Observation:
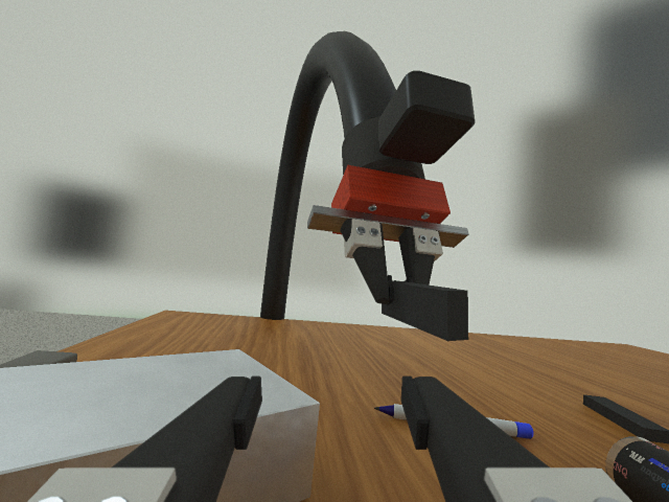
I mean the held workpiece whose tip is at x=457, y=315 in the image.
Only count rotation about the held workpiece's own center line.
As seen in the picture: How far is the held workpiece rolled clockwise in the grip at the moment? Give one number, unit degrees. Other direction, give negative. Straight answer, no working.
-6
